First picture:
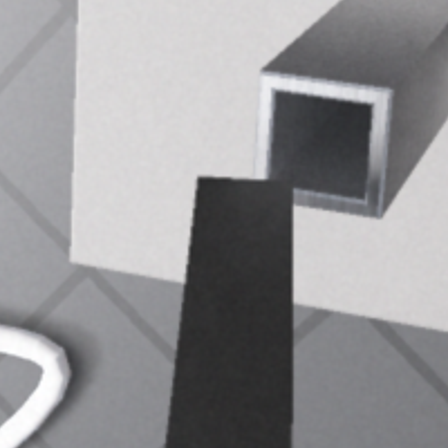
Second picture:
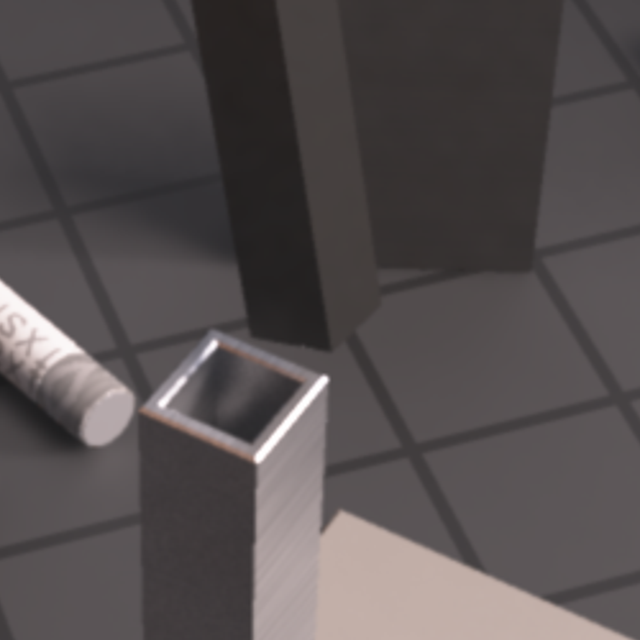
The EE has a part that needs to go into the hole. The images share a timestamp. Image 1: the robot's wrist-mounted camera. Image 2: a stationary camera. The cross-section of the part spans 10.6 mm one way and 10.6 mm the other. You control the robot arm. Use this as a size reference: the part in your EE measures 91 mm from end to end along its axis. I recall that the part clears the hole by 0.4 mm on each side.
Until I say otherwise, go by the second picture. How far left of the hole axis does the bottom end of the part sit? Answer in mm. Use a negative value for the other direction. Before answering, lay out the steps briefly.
Tip at (316, 322), hole at (233, 391)
Gap along the axis ≈ 7.8 mm
Pushed straight in, it lands at (314, 373)
Its miss has a component of 80.3 px right
Scale that way ≈ 8.98 px/mm
Offset = 80.3 / 8.98 = 8.9 mm
Final answer: -8.9
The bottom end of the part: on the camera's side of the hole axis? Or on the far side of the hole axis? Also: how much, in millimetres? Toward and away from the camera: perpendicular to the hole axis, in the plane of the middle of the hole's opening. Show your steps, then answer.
The second picture: tip at (316, 322), hole at (233, 391)
The first picture: tip at (242, 219), hole at (319, 146)
Let g be the gap along the axis, d the offset away from the second picture's camera, and s the offset to the right in the second picture
s ≈ 8.9 mm
In the second picture it looks 7.7 mm out along the axis: 0.71 g + 0.71 d - 0.01 s = 7.7
In the first picture it looks -1.0 mm across the axis (right is positive): 0.9 d - 0.44 s = -1.0
Solving: g = 7.7 mm, d = 3.2 mm
Final answer: 3.2 mm to the far side
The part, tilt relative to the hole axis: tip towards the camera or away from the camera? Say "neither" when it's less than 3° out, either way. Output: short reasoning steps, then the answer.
If it were straight, the part would be seen about 46° from end-on
It's seen about 61° from end-on
Its rear end leans 61 - 46 = 15° away from the camera, so its tip points towards the camera
Final answer: towards
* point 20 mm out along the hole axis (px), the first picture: (269, 203)
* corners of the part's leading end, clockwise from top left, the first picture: (197, 174), (293, 180), (287, 264), (193, 258)
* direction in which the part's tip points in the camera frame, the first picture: [0.05, -0.44, 0.90]
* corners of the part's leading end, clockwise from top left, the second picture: (250, 339), (301, 293), (382, 306), (332, 354)
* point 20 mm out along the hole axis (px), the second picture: (235, 258)
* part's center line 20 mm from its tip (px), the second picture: (289, 159)
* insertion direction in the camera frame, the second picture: [0.00, 0.66, 0.75]
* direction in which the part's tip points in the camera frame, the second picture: [0.17, 0.82, 0.55]
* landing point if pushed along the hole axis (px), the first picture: (262, 197)
